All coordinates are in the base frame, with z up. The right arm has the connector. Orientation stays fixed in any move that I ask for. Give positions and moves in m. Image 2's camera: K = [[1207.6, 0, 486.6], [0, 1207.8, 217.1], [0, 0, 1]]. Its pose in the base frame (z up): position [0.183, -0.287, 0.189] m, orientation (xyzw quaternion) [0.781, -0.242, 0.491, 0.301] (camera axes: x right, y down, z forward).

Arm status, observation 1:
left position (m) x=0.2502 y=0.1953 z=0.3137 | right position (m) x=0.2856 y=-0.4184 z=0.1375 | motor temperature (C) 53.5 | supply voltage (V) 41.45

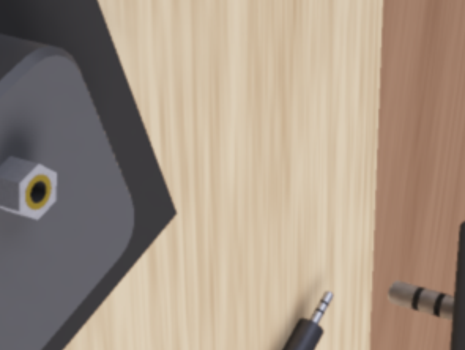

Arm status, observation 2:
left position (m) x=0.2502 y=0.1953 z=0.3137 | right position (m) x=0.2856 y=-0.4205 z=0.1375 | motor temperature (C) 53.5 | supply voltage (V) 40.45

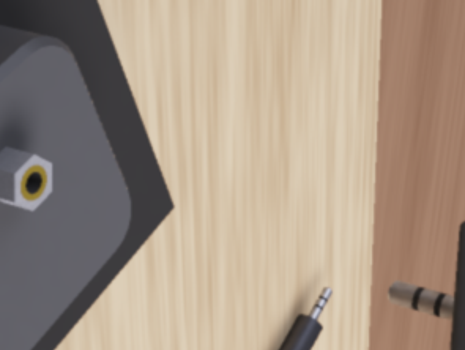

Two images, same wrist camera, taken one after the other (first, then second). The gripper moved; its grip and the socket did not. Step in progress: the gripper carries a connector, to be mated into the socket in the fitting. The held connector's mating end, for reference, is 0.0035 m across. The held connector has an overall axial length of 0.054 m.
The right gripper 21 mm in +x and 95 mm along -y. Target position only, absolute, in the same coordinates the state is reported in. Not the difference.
x=0.3066 y=-0.5155 z=0.1375
